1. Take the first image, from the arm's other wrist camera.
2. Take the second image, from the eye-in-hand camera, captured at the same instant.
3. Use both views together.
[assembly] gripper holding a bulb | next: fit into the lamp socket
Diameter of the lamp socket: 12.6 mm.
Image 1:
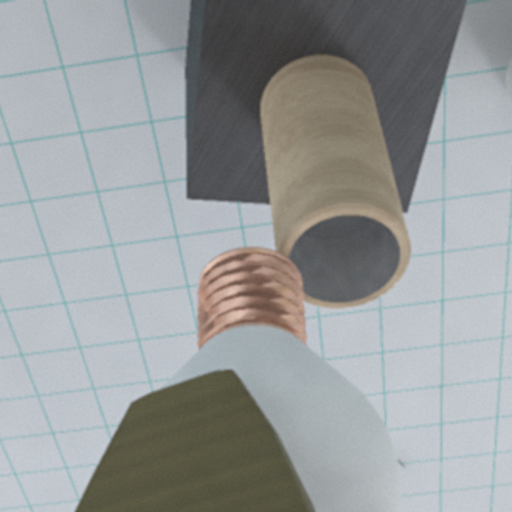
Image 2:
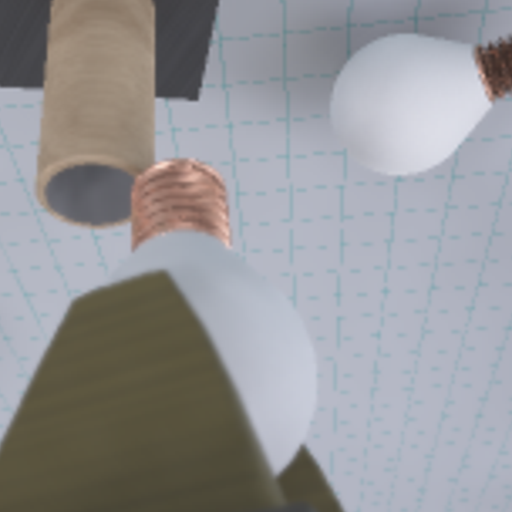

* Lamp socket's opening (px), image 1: [344, 260]
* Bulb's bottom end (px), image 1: [249, 281]
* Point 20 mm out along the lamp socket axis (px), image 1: [367, 387]
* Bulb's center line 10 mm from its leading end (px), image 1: [252, 348]
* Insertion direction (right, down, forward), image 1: [-0.02, -0.72, 0.70]
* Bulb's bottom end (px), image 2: [179, 190]
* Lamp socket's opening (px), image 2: [94, 195]
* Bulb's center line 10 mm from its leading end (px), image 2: [181, 251]
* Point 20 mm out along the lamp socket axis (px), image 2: [87, 334]
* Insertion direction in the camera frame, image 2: [0.02, -0.85, 0.53]
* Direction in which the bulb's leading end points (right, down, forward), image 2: [0.00, -0.79, 0.62]
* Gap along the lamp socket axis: 0.7 mm
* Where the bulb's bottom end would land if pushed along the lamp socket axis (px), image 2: [178, 185]
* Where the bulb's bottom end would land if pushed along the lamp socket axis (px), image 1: [249, 277]

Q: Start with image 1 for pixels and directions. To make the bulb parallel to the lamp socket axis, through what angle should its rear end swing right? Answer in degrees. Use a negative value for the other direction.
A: 1.9

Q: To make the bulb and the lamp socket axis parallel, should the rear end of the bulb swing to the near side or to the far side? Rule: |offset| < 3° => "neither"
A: Near side

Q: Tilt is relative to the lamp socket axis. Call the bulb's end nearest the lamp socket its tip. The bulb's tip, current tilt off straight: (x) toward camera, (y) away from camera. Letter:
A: x

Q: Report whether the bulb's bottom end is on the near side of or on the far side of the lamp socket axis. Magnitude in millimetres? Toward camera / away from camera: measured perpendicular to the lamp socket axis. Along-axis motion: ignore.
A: Far side, 0.5 mm

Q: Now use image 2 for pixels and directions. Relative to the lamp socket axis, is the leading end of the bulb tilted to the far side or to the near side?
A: Far side

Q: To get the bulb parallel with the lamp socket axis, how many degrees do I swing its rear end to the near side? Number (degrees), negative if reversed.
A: -6.1
